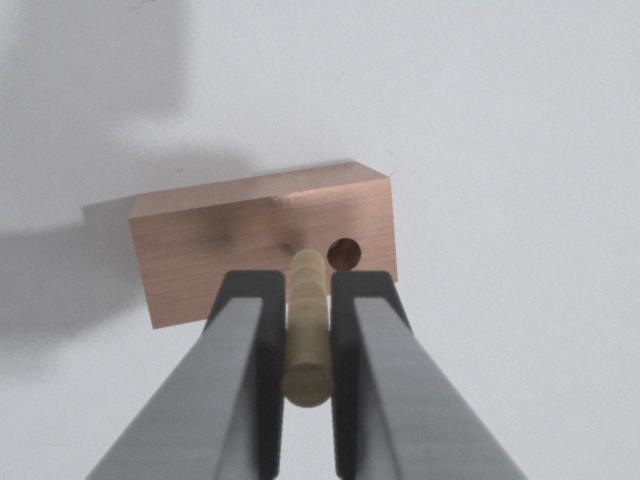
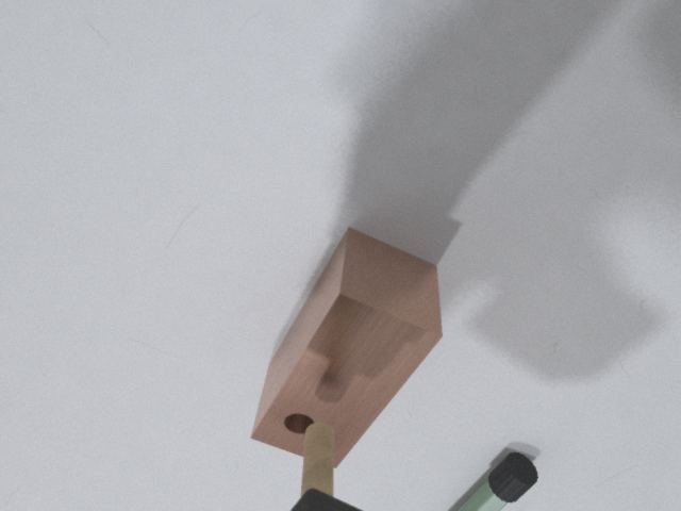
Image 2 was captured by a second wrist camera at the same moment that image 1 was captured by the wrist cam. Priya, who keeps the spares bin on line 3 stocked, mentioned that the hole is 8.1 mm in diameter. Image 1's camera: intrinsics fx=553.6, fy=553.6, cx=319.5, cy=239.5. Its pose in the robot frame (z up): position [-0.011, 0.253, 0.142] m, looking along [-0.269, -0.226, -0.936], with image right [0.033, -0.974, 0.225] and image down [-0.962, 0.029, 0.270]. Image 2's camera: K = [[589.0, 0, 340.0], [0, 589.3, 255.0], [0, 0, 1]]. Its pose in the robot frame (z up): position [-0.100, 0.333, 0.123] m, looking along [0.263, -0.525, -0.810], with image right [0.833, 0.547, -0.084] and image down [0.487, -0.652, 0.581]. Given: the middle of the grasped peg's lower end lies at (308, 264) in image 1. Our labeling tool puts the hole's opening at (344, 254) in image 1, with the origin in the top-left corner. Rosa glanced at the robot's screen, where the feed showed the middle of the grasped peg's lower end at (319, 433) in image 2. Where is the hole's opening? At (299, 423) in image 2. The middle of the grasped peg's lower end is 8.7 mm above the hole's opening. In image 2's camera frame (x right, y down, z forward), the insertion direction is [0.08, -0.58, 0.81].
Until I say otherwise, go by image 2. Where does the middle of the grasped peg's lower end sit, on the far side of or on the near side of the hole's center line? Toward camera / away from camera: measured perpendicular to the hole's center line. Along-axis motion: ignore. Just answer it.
near side
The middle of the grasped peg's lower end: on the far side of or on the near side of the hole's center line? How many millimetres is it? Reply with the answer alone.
near side, 9 mm
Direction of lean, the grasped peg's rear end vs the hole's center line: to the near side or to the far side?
near side
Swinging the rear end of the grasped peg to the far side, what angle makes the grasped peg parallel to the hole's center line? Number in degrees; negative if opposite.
12
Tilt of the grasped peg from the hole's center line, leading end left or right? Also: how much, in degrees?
left, 3°
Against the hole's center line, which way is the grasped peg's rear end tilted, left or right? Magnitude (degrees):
right, 3°
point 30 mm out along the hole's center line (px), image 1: (389, 305)
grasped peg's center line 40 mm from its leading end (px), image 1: (307, 364)
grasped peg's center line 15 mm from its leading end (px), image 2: (317, 482)
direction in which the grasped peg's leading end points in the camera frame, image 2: [0.00, -0.42, 0.91]
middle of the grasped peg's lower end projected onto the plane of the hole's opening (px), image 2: (323, 404)
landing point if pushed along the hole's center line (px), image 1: (300, 252)
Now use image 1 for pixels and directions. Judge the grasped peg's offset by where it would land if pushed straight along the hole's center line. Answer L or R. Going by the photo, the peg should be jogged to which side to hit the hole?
R
